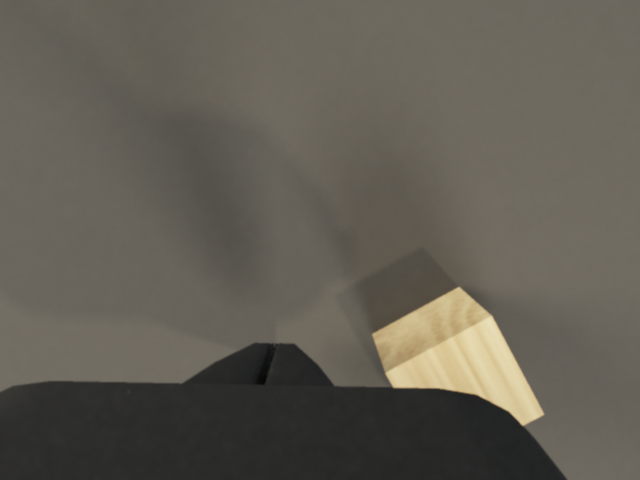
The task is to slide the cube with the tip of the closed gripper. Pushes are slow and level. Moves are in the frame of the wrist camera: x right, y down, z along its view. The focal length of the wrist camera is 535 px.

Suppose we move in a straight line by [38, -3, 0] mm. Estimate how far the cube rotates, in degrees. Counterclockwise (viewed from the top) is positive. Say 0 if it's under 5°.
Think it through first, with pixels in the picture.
The push goes from [274, 365] to [403, 356].
In the picture, it goes mostly right.
The center of mass is at [450, 370].
The push's line passes above the center of mass.
Pushing right, above the center of mass, turns it clockwise.
Answer: -18
